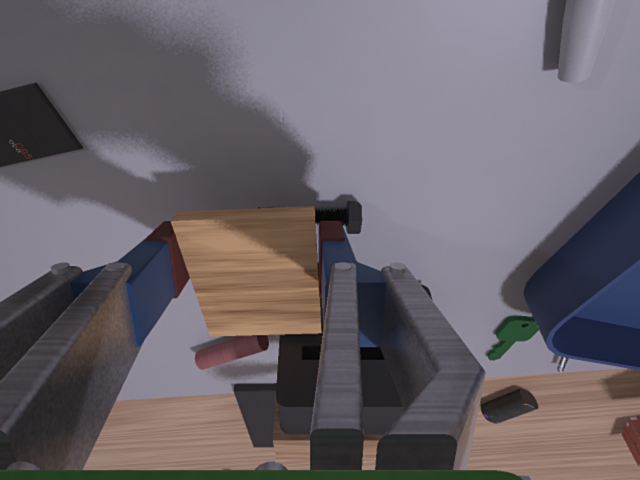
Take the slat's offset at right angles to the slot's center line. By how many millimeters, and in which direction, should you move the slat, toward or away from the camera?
9.4 mm toward the camera
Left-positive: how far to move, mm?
-41.7 mm
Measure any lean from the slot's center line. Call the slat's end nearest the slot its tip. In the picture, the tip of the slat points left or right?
right
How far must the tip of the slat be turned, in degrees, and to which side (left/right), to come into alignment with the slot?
3 degrees, left
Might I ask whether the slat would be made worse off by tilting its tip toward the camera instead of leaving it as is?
Yes
